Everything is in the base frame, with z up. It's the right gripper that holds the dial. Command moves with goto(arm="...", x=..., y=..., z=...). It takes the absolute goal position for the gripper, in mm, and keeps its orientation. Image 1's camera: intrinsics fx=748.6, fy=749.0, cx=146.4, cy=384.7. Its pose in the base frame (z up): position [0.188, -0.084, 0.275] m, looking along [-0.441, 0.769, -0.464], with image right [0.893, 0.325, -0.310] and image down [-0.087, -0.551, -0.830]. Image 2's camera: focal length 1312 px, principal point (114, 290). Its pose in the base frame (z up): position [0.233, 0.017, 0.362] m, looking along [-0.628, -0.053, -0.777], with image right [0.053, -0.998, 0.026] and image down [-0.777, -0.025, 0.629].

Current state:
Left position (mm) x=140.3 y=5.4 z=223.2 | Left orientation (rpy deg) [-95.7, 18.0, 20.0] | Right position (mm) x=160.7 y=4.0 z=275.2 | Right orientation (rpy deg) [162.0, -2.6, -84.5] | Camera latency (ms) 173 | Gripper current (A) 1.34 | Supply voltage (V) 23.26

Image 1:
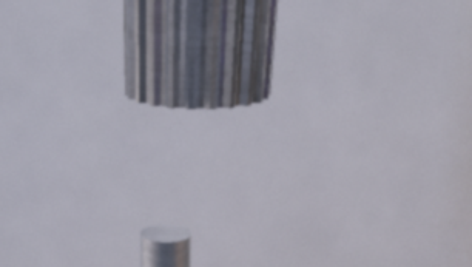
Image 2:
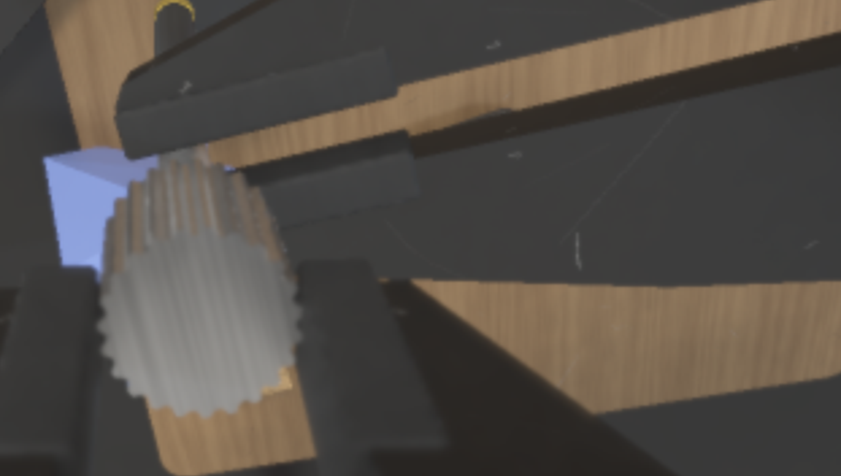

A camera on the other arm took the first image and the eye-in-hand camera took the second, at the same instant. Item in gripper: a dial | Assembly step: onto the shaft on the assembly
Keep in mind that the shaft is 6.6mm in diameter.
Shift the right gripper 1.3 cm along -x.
goto(arm="right", x=147.7, y=4.0, z=275.2)
